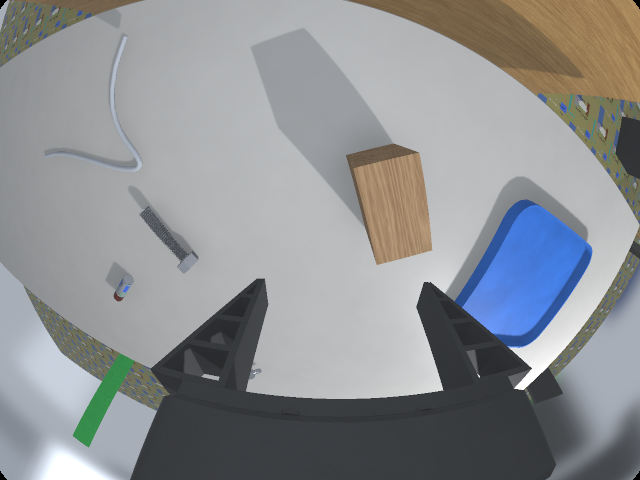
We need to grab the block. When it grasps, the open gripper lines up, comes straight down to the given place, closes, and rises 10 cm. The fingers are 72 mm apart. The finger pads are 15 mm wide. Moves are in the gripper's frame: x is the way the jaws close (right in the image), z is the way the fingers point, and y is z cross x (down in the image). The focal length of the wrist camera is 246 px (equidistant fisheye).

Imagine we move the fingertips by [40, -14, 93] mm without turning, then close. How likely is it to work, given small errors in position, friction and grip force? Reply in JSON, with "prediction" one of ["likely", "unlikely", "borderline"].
{"prediction": "likely"}

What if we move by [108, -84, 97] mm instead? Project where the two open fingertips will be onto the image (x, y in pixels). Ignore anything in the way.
[436, 118] and [507, 135]

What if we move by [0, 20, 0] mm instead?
[271, 322] and [410, 324]

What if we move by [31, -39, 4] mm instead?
[338, 209] and [492, 218]

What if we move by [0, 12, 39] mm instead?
[281, 268] and [397, 271]
